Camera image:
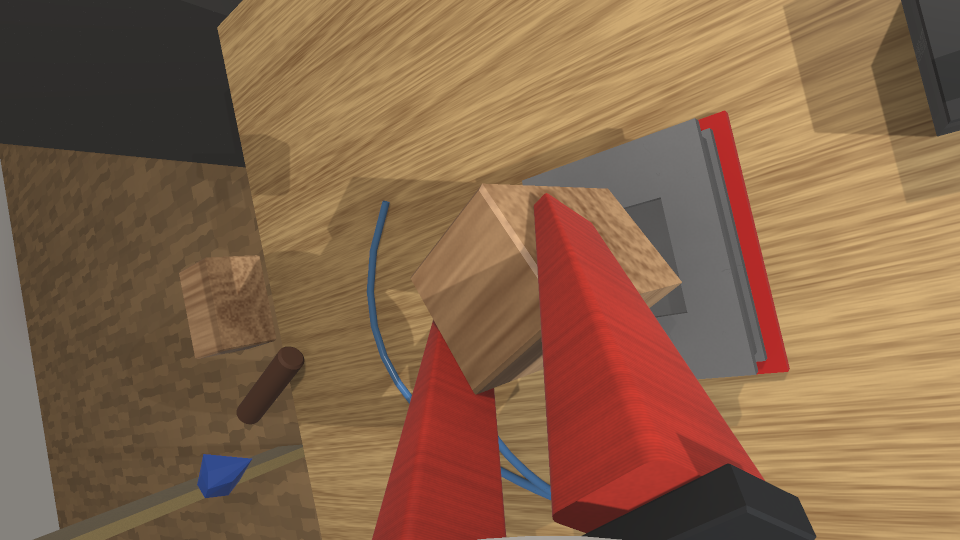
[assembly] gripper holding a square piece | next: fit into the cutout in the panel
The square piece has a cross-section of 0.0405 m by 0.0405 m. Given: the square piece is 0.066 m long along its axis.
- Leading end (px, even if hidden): [604, 270]
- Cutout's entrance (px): [618, 266]
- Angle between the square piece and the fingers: 52.7 deg
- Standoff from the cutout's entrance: 13.1 mm
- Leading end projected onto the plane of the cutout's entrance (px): [617, 267]
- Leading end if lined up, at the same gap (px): [604, 268]

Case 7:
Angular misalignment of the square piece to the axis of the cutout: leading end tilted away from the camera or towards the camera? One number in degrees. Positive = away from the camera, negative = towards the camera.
-8.0

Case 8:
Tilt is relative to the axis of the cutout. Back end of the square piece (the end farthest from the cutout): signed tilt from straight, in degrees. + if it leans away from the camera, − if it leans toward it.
8.0°

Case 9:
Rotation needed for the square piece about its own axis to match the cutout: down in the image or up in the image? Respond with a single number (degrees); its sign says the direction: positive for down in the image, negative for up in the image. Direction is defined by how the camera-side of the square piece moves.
+26.5

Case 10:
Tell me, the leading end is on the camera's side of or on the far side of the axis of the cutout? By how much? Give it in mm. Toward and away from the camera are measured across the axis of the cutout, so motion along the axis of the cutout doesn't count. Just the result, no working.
0.2 mm to the far side

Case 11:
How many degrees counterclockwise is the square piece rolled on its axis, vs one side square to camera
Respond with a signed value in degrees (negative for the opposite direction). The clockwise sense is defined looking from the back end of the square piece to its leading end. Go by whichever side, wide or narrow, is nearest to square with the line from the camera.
+28.5

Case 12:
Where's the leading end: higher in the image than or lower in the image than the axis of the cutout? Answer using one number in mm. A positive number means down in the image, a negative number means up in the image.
+0.4
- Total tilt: 8.0 deg
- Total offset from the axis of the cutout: 0.5 mm
